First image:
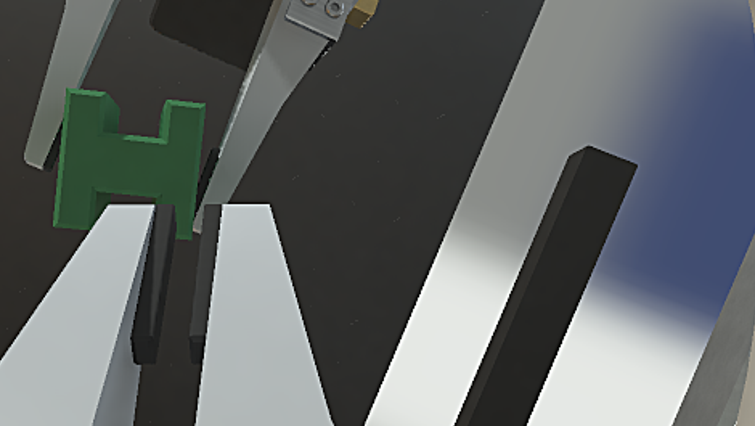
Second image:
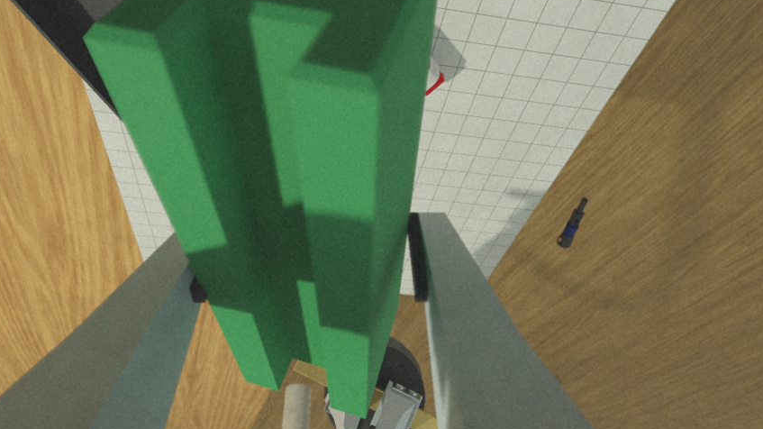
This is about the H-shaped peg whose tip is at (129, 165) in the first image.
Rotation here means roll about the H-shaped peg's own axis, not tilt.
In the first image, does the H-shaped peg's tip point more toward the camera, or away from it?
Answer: toward
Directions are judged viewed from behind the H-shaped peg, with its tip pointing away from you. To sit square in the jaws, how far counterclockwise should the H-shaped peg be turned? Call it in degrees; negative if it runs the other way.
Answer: +17
